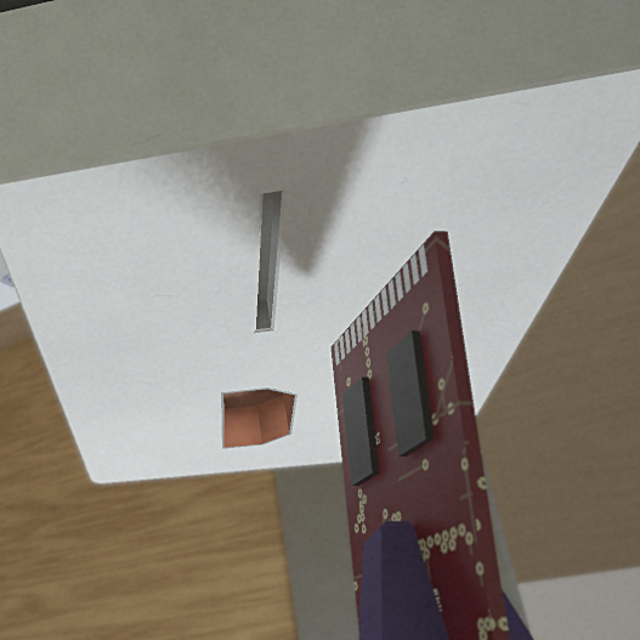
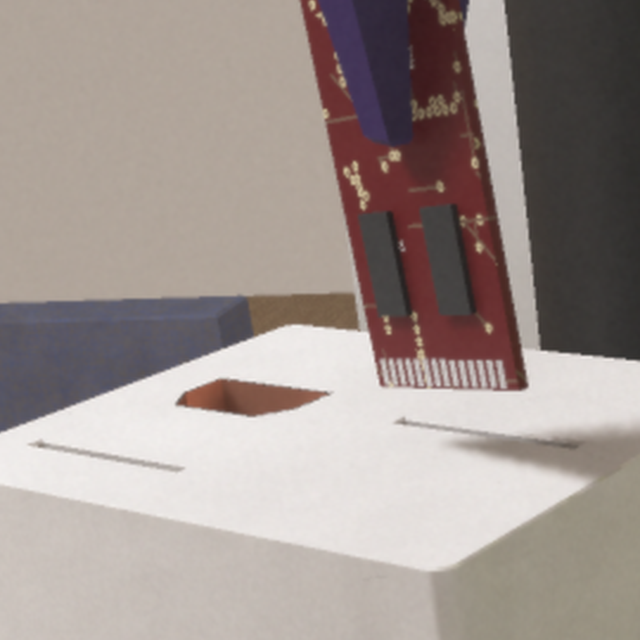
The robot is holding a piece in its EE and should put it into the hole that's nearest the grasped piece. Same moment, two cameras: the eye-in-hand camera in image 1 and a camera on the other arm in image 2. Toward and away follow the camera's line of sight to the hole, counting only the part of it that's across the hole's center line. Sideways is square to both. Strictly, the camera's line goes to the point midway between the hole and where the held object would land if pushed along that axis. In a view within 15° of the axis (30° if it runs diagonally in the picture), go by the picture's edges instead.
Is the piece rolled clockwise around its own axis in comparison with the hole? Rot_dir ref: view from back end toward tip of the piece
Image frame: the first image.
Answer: yes
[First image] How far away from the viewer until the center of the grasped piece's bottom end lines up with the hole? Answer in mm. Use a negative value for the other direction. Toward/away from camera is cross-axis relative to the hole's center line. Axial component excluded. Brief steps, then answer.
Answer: The first image: tip at (380, 296), hole at (267, 270)
The second image: tip at (450, 388), hole at (486, 432)
Let g be the gap along the axis, d the offset away from the first image's camera, and s the offset to the right in the first image
s ≈ 13.8 mm
In the first image it looks 6.6 mm out along the axis: 0.8 g + 0.6 d - 0.04 s = 6.6
In the second image it looks -4.0 mm across the axis (right is positive): -0.89 d - 0.46 s = -4.0
Solving: g = 10.9 mm, d = -2.6 mm
Answer: 2.6
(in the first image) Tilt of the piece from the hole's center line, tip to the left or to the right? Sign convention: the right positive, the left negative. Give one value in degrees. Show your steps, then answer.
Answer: Tip at (380, 296)
30 mm back along its center line: (406, 513)
If it were straight, that would be at (428, 502)
The difference has a component of 21.8 px to the left
At about 9.23 px/mm, that's 21.8 / 9.23 = 2.4 mm
Its back end leans asin(2.4 / 30) = 5° that way, so its tip points to the right
Answer: 5
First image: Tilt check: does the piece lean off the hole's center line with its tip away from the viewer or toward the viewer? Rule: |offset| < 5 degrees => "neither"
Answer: toward
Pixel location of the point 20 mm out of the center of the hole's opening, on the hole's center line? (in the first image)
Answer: (286, 385)
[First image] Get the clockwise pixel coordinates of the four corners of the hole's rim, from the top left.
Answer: (263, 195), (282, 192), (271, 329), (256, 331)
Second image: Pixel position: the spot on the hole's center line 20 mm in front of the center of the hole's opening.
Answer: (471, 293)
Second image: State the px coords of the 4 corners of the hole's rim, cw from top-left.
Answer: (394, 422), (405, 417), (583, 442), (573, 448)
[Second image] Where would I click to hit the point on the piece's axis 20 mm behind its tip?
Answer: (421, 235)
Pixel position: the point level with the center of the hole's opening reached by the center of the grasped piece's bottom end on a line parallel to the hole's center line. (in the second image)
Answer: (459, 465)
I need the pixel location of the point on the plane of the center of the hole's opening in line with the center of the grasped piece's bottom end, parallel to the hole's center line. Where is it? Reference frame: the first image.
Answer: (366, 232)
